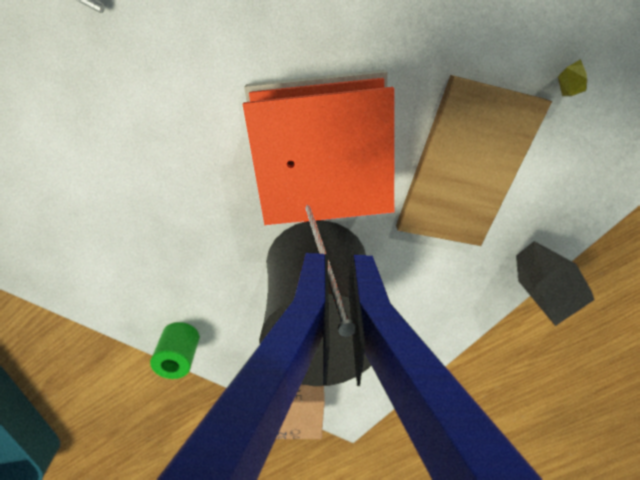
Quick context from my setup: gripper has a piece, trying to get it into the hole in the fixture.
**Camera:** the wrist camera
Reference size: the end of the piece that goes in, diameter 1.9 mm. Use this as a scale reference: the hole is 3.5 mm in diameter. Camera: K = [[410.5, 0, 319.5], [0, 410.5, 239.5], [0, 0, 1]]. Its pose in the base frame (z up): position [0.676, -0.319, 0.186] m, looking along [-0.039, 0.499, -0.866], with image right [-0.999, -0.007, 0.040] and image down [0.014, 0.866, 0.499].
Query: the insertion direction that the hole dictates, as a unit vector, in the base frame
[0.00, 0.00, -1.00]
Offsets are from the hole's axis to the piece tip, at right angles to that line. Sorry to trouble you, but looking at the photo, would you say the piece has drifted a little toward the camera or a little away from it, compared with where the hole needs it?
away
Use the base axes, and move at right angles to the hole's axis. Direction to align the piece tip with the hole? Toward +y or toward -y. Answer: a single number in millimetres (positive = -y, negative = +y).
4.4
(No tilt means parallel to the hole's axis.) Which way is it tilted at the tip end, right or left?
left
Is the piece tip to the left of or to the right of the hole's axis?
right
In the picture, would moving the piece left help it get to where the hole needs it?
Yes
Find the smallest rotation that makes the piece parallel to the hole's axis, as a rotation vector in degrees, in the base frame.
[1, 7, 0]
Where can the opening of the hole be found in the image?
(290, 164)
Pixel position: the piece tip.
(307, 204)
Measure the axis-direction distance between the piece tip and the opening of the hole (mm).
30.2
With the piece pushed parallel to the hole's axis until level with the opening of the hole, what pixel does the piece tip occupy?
(306, 174)
